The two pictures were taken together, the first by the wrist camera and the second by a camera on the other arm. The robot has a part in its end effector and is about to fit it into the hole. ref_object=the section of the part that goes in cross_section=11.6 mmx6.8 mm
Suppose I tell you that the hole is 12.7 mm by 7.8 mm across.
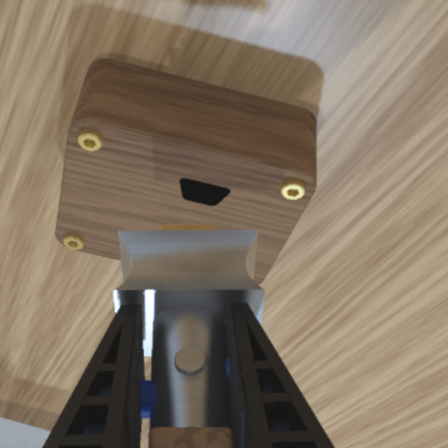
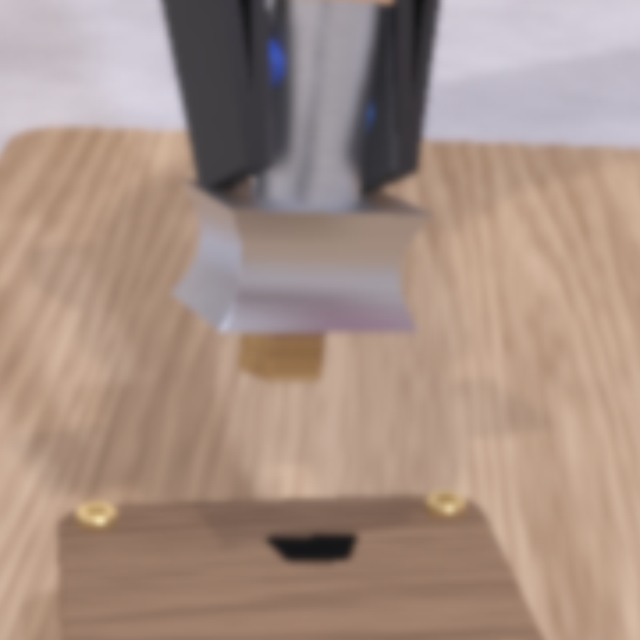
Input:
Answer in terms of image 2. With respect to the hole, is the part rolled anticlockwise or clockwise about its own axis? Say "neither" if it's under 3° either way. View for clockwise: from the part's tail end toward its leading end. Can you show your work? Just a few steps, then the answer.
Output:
Across its leading end, its midline runs from (247, 375) to (323, 375)
Matched to the hole, that would run from (244, 373) to (326, 378)
So it's rolled about 13° anticlockwise
Final answer: Anticlockwise

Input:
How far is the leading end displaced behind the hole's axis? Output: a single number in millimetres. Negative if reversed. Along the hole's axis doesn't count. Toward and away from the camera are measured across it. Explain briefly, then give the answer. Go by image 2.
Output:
Image 2: leading end at (285, 375), hole at (314, 548)
Image 1: leading end at (187, 235), hole at (202, 193)
Let g be the gap along the axis, d the offset away from image 2's camera, and s the offset to the right in image 2
s ≈ -4.7 mm
In image 2 it looks 22.6 mm out along the axis: 0.87 g + 0.49 d + 0.01 s = 22.6
In image 1 it looks 9.3 mm out along the axis: 0.75 g - 0.63 d + 0.2 s = 9.3
Solving: g = 21.1 mm, d = 8.8 mm
Final answer: 8.8

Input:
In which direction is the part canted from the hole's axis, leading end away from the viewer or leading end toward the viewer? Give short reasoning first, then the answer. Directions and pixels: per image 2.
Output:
If it were straight, the part would be seen about 66° from end-on
It's seen about 75° from end-on
Its tail end leans 75 - 66 = 9° away from the viewer, so its leading end points toward the viewer
Final answer: Toward

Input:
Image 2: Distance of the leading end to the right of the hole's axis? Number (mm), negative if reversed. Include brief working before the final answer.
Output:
Leading end at (285, 375), hole at (314, 548)
Gap along the axis ≈ 21.1 mm
Pushed straight in, it lands at (281, 515)
Its miss has a component of 34.9 px to the left
Scale that way ≈ 7.41 px/mm
Offset = 34.9 / 7.41 = 4.7 mm
Final answer: -4.7

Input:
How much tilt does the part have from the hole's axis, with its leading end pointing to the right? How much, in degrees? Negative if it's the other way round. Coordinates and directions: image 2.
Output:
-4

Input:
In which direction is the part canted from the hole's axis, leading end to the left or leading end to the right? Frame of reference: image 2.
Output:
Left
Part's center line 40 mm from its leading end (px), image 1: (190, 399)
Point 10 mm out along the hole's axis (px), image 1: (198, 225)
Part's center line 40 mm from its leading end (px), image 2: (319, 67)
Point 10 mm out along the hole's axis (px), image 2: (317, 481)
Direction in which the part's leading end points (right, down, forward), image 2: [-0.09, 0.94, 0.33]
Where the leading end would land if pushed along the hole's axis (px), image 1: (198, 164)

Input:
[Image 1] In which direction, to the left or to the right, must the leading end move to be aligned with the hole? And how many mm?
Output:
Right, 1.9 mm

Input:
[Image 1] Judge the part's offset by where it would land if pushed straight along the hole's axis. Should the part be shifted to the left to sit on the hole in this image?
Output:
No
